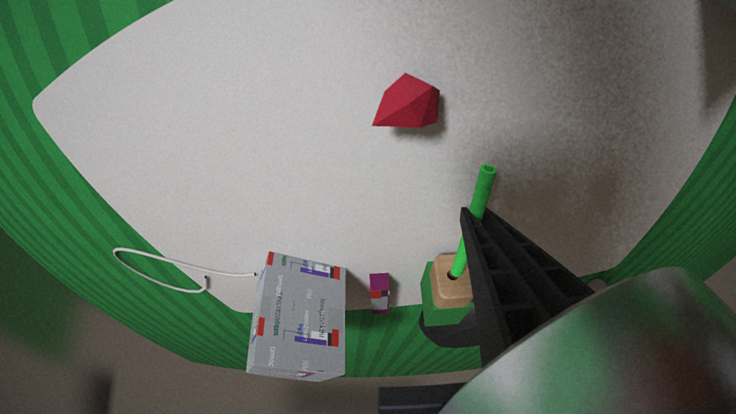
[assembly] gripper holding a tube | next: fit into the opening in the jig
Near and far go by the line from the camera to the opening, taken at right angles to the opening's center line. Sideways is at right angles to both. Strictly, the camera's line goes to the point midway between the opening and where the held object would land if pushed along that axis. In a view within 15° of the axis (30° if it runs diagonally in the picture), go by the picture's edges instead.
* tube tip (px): (456, 271)
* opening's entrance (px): (452, 274)
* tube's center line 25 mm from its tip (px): (465, 245)
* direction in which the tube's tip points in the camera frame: [0.01, 0.74, 0.67]
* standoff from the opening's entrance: 12 mm
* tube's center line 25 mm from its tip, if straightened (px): (467, 251)
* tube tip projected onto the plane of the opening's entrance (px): (452, 280)
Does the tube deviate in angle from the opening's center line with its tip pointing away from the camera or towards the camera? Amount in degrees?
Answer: 8° towards
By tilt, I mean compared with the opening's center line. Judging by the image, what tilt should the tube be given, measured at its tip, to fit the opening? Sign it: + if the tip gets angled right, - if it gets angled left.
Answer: -5°
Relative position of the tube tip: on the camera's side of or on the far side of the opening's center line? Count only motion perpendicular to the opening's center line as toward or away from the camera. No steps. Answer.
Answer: camera's side
